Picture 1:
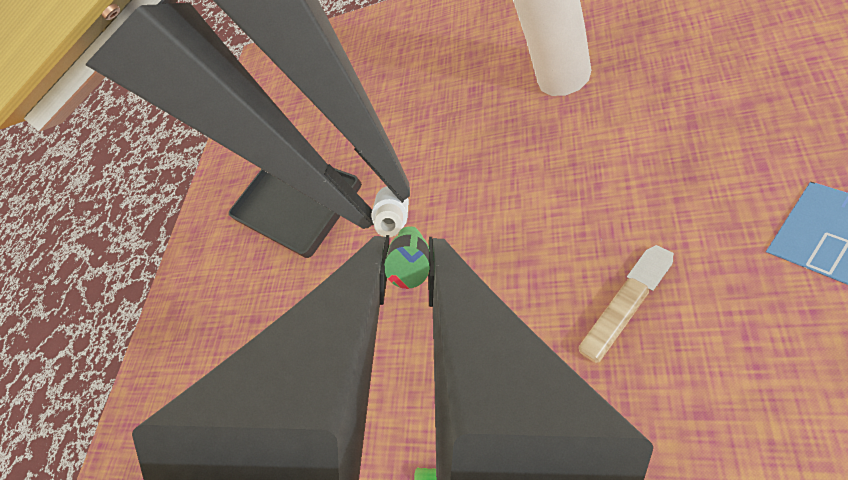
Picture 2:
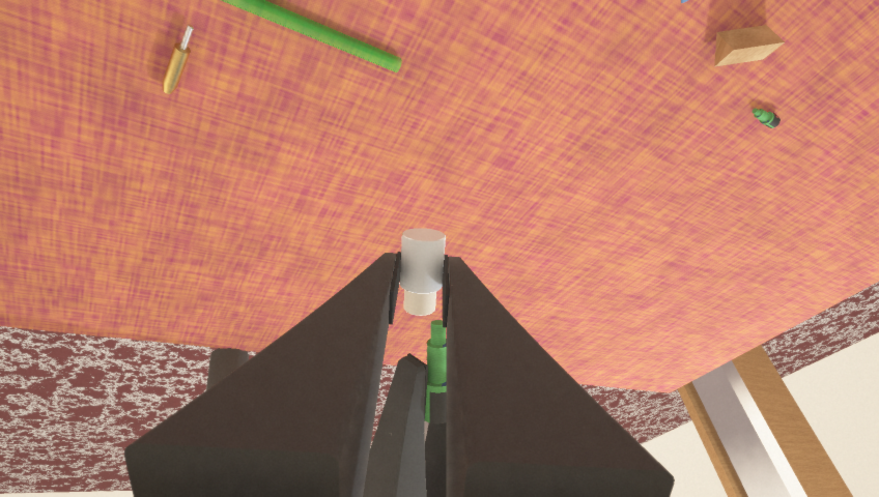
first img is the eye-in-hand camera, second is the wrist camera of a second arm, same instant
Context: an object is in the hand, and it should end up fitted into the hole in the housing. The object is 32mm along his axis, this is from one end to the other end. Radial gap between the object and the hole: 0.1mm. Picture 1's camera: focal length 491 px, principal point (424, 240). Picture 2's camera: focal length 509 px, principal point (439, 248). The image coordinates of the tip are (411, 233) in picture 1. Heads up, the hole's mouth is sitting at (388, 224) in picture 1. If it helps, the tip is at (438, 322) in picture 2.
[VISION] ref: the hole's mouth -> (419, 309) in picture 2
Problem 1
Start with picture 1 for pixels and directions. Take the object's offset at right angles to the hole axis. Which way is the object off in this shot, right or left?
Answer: It's off to the right.
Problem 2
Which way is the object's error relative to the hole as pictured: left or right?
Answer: Right
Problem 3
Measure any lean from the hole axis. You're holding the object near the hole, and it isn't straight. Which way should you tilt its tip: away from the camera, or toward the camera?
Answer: toward
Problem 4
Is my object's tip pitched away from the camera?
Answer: Yes.
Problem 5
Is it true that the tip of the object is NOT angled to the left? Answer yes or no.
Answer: yes
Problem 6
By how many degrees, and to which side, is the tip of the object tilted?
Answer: 2° to the right
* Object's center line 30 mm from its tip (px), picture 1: (407, 264)
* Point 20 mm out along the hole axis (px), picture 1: (383, 249)
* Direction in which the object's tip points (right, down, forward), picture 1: [0.02, -0.30, 0.96]
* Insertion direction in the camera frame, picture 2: [0.07, -0.95, -0.32]
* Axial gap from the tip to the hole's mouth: 6.8 mm
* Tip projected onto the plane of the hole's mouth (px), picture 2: (439, 303)
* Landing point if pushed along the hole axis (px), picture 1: (412, 225)
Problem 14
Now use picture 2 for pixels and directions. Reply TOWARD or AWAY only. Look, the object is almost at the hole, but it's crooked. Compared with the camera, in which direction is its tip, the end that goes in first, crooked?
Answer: AWAY
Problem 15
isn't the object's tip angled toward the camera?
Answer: no
